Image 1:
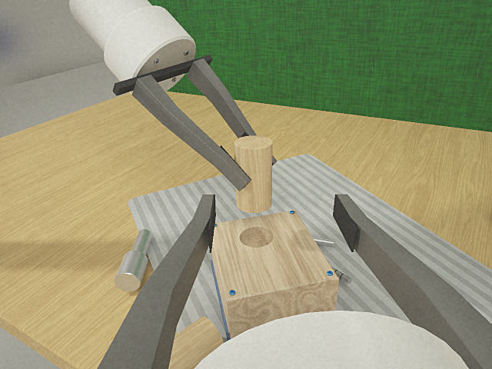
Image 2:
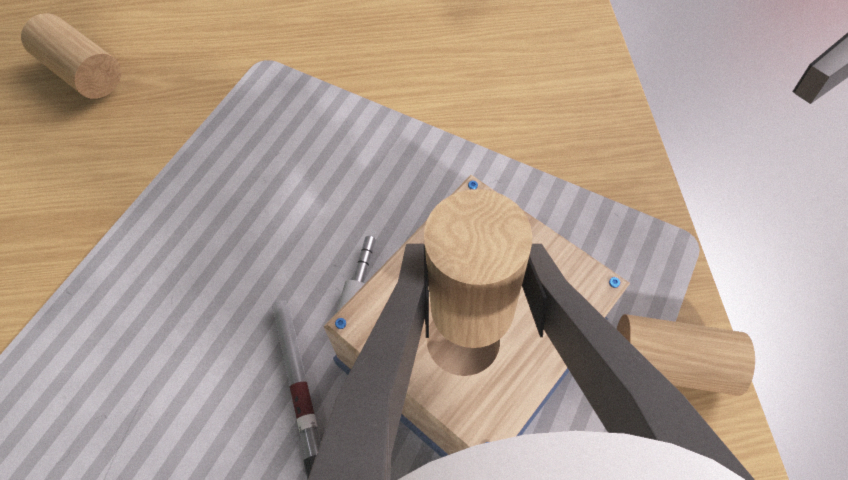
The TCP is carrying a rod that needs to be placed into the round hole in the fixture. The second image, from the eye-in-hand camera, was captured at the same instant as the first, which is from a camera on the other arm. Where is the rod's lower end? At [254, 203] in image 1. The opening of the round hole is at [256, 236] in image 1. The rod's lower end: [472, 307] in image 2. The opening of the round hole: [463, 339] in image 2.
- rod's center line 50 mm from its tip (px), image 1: [253, 150]
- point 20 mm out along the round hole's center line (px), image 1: [255, 219]
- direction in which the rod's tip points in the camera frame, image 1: [0.03, 0.88, 0.48]
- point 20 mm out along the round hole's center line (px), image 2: [465, 323]
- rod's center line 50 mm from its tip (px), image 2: [477, 246]
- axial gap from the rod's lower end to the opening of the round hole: 37 mm
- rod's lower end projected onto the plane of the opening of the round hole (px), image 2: [466, 339]
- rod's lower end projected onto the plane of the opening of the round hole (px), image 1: [255, 237]

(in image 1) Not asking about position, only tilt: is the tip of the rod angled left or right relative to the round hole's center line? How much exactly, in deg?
left, 1°

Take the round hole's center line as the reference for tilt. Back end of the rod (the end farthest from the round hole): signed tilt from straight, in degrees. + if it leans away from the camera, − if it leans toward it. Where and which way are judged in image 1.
2°

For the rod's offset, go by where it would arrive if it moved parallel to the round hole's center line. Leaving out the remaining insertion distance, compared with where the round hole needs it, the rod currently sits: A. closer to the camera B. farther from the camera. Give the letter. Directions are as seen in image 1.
A
